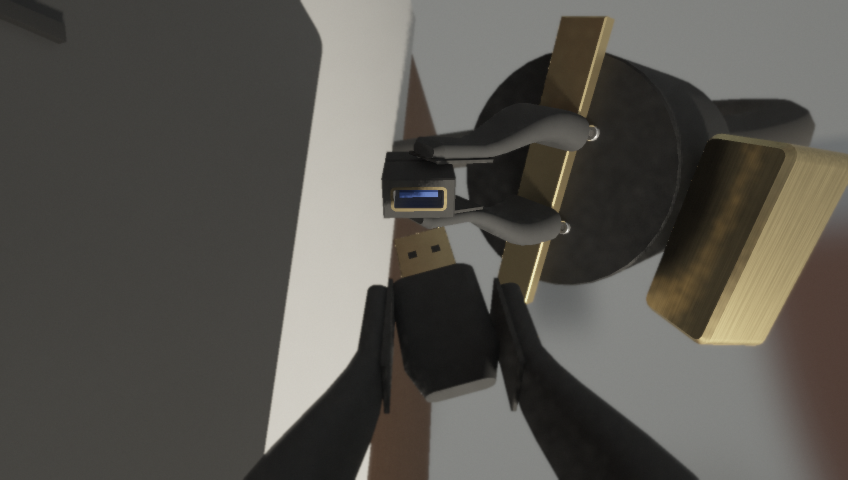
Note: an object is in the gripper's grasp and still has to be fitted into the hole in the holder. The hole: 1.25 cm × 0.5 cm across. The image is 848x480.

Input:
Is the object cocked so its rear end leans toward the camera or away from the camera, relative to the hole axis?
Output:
away

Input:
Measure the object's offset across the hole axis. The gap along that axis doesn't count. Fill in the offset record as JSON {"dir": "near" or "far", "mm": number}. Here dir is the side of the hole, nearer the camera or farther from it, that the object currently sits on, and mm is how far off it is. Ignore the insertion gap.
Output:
{"dir": "far", "mm": 5.2}

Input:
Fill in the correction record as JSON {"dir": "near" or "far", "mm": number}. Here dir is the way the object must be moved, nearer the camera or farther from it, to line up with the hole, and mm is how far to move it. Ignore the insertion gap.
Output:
{"dir": "near", "mm": 5.2}

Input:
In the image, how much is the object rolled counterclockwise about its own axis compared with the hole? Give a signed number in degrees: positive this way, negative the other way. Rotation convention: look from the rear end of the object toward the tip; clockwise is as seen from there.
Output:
+11.9

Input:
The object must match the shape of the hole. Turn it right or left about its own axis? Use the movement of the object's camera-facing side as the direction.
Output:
right

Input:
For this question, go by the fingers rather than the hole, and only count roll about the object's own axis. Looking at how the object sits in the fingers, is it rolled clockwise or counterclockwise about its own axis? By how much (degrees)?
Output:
counterclockwise, 9.8 degrees
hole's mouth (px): [418, 199]
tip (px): [420, 238]
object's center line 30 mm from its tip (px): [452, 360]
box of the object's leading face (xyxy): [393, 225, 446, 250]
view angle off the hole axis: 23.8 degrees
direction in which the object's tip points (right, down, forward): [-0.21, -0.76, 0.61]

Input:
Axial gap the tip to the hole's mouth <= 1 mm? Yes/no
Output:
no
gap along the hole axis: 10.6 mm
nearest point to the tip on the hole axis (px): [419, 218]
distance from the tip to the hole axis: 5.2 mm
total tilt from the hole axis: 23.9 degrees
